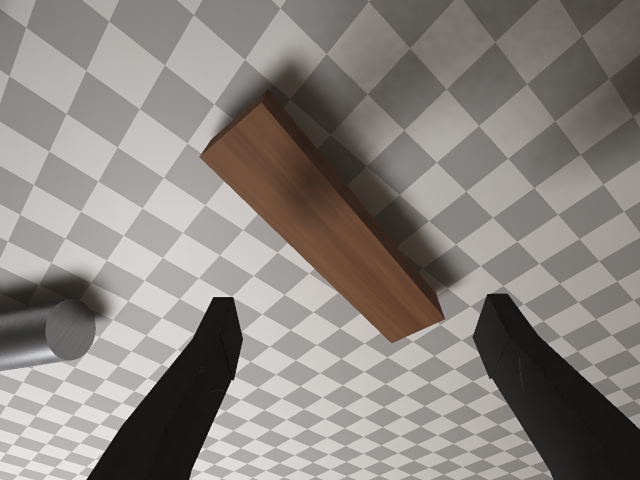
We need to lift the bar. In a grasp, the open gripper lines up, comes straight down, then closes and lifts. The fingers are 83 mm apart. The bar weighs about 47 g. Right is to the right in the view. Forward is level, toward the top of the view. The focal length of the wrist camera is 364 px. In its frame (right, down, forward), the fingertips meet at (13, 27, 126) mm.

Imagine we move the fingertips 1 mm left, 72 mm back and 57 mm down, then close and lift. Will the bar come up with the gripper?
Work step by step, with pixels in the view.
Open fingertips: (271, 327) and (412, 326)
Their height above the table: 2 mm
Way in: clear.
The fingers overlap it by 16 mm from their tips.
They only catch its edge, so the first finger pushes it aside.
Answer: No

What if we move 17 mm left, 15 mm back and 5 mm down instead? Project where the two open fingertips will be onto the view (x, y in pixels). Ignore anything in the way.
(201, 335) and (419, 333)

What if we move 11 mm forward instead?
(234, 296) and (487, 293)
